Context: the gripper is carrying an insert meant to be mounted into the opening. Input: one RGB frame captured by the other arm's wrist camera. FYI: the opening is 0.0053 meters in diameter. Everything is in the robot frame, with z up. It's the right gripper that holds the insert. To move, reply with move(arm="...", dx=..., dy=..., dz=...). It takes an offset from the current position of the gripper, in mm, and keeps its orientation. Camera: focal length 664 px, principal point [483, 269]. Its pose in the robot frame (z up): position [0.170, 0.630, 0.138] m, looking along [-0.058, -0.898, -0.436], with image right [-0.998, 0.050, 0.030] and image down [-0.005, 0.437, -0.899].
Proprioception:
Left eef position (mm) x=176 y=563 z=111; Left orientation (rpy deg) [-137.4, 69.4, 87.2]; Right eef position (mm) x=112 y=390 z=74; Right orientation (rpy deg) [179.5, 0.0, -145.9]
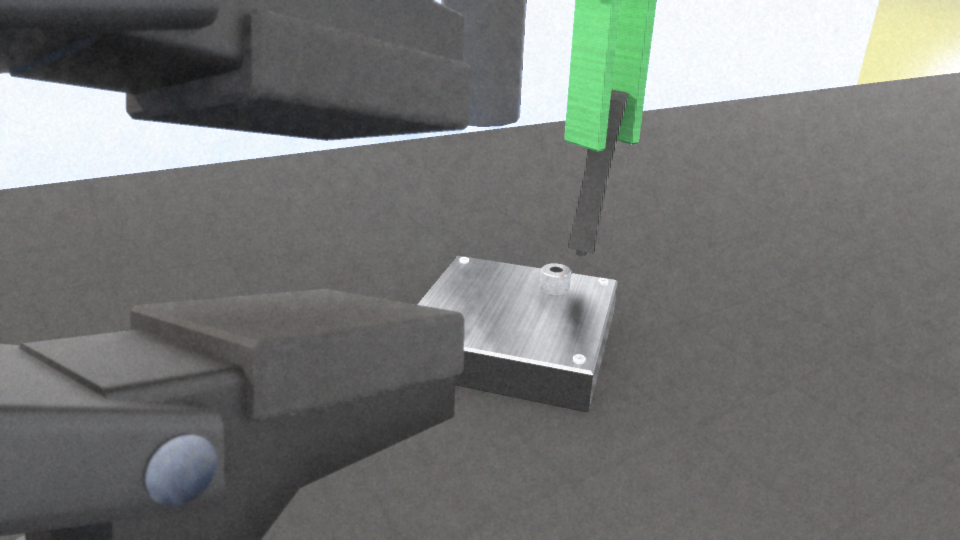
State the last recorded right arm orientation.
[179.5, 0.0, -145.9]

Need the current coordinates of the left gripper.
x=176 y=563 z=111
